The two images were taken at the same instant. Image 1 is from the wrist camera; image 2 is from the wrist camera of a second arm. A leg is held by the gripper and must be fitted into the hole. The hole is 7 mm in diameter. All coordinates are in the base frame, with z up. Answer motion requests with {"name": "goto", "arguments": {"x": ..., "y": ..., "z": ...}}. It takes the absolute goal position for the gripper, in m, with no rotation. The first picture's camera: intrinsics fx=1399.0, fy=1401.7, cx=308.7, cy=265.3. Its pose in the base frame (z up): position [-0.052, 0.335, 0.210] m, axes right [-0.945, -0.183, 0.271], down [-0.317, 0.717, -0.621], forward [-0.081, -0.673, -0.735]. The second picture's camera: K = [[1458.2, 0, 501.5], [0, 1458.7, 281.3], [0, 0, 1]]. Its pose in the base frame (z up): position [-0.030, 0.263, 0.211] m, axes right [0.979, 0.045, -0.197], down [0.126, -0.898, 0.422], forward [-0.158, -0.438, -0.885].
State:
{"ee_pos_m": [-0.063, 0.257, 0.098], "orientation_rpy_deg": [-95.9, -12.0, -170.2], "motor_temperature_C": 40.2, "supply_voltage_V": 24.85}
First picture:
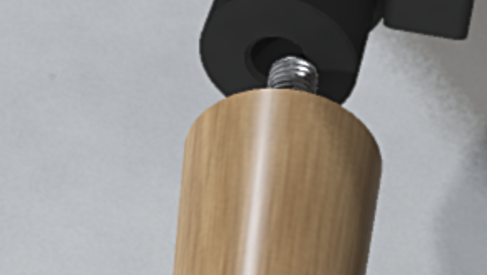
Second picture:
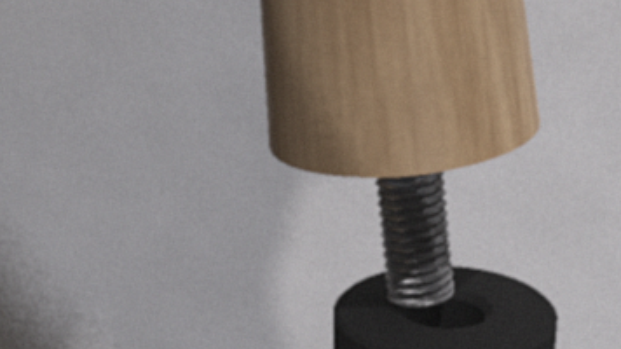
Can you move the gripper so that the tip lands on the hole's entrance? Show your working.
Now at [-0.063, 0.257, 0.098]
Move by [0.002, -0.001, 0.000]
x: -0.063 + 0.002 = -0.061
y: 0.257 - 0.001 = 0.256
z: 0.098 + 0.000 = 0.098
=> {"name": "goto", "arguments": {"x": -0.061, "y": 0.256, "z": 0.098}}
